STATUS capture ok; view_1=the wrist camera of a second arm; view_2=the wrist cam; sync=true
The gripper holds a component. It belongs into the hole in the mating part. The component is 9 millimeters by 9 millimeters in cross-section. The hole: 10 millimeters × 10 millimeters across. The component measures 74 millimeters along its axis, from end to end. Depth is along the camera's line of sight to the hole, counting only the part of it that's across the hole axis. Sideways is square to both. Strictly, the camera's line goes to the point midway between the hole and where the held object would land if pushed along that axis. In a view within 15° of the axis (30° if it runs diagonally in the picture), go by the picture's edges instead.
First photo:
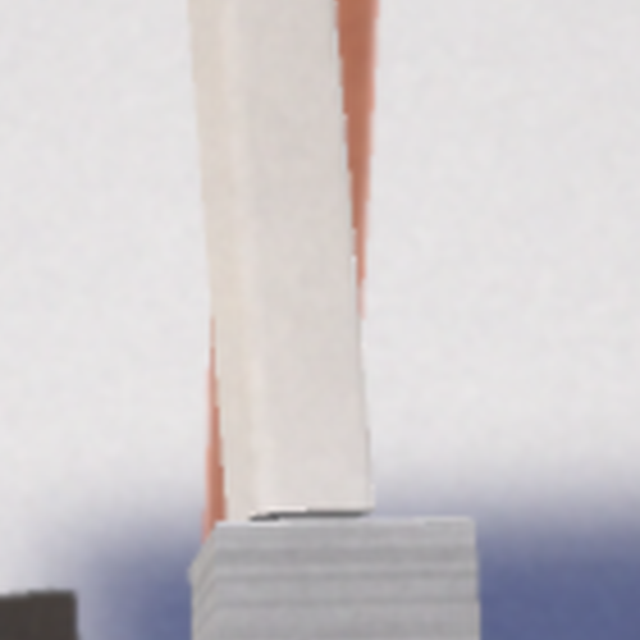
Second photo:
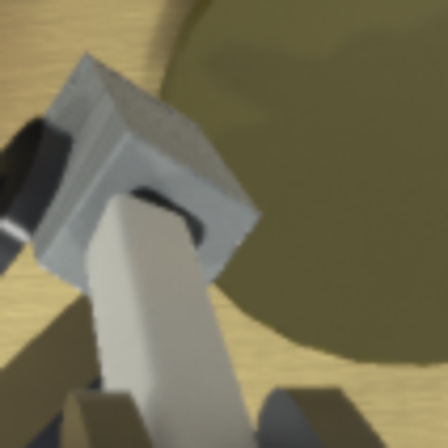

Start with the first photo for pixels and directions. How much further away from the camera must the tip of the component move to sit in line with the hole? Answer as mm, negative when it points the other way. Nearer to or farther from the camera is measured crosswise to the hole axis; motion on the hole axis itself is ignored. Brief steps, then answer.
The first photo: leading end at (300, 519), hole at (323, 540)
The second photo: leading end at (135, 241), hole at (149, 241)
Let g be the gap along the axis, d the offset away from the first photo's camera, and s the offset to the right in the first photo
s ≈ -1.6 mm
In the first photo it looks 1.6 mm out along the axis: 0.99 g - 0.17 d = 1.6
In the second photo it looks -1.4 mm across the axis (right is positive): 0.93 d + 0.36 s = -1.4
Solving: g = 1.5 mm, d = -0.9 mm
Answer: 0.9

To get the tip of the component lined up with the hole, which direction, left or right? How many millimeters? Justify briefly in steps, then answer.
Leading end at (300, 519), hole at (323, 540)
Gap along the axis ≈ 1.4 mm
Pushed straight in, it lands at (301, 539)
Its miss has a component of 22.1 px left
Scale that way ≈ 13.84 px/mm
Offset = 22.1 / 13.84 = 1.6 mm
Answer: Right, 1.6 mm

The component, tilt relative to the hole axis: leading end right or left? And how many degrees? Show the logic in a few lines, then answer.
Leading end at (300, 519)
30 mm back along its center line: (268, 111)
If it were straight, that would be at (285, 118)
The difference has a component of 16.9 px left
At about 13.67 px/mm, that's 16.9 / 13.67 = 1.2 mm
Its back end leans asin(1.2 / 30) = 2° that way, so its leading end points right
Answer: Right, 2°

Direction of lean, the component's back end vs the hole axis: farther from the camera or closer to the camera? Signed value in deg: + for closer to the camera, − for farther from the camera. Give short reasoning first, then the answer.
Leading end at (300, 519)
30 mm back along its center line: (268, 111)
If it were straight, that would be at (285, 118)
The difference has a component of 8.8 px closer to the camera
At about 5.59 px/mm, that's 8.8 / 5.59 = 1.6 mm
Its back end leans asin(1.6 / 30) = 3° that way, so its leading end points farther from the camera
Answer: 3

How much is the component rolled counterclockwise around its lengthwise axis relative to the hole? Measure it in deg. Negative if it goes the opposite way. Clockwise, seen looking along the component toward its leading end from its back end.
11

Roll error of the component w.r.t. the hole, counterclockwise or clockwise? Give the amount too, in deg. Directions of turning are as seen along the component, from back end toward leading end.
Counterclockwise, 11°
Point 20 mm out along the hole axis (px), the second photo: (179, 304)
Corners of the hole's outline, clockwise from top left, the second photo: (138, 179), (212, 226), (160, 300), (86, 255)
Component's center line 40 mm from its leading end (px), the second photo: (170, 391)
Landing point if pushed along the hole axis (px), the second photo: (133, 237)

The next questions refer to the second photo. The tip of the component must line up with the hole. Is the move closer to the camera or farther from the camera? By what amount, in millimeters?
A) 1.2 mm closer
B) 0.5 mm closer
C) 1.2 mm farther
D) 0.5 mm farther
C

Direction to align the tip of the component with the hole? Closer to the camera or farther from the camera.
Farther
